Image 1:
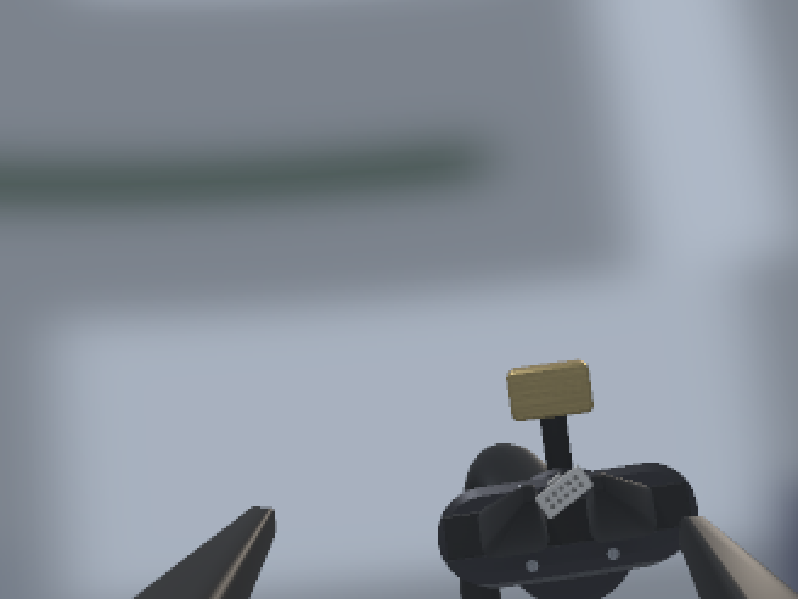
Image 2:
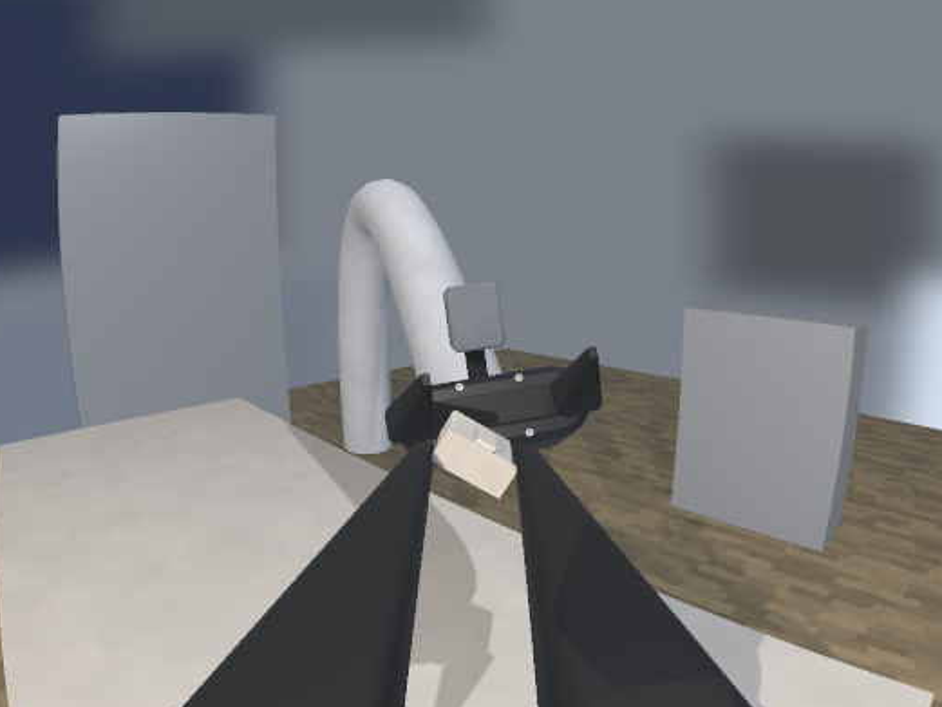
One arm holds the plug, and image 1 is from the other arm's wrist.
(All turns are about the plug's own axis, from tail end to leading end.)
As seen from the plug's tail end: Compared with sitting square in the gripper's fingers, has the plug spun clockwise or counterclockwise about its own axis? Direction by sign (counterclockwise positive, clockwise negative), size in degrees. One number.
-29

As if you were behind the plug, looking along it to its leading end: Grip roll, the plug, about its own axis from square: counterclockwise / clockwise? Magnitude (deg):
Clockwise, 29°

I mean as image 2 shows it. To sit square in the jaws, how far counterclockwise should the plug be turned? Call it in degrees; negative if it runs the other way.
29
